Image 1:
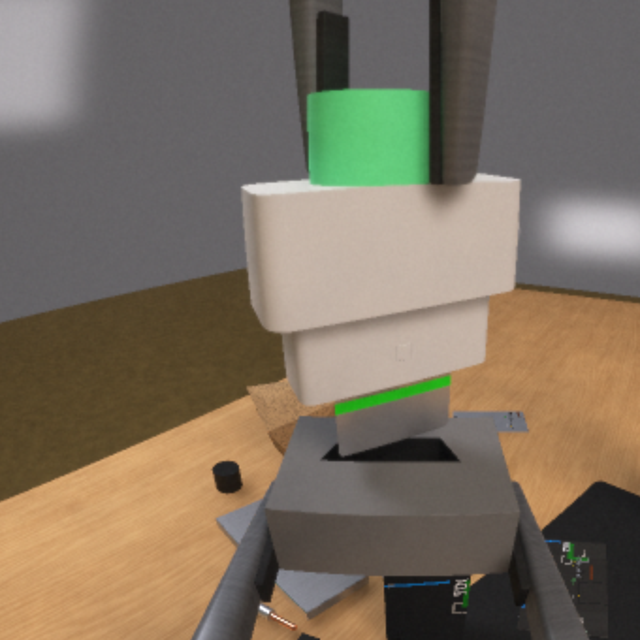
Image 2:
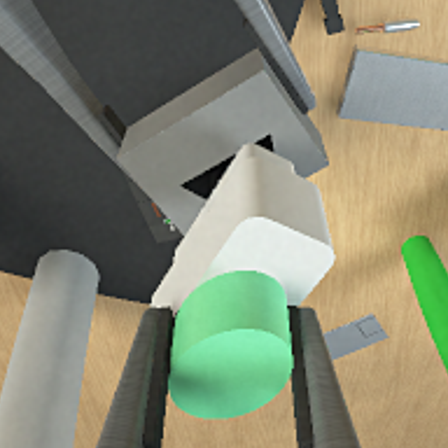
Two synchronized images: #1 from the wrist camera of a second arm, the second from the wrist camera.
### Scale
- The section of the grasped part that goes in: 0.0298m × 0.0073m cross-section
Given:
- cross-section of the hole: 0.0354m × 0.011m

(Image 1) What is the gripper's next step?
Twist the grasped part 27° clockwise, as seen from its tail end. Then guide it straight in.
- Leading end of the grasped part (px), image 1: (390, 434)
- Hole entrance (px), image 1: (390, 449)
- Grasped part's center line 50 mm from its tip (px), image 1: (386, 237)
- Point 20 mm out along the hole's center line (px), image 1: (389, 382)
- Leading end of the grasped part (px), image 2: (232, 179)
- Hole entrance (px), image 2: (233, 172)
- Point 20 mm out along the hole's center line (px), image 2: (234, 207)
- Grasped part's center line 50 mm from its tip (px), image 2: (230, 285)
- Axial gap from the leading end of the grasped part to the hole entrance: 5.5 mm
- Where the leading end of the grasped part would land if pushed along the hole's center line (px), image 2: (232, 170)
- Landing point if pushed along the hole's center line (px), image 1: (390, 451)
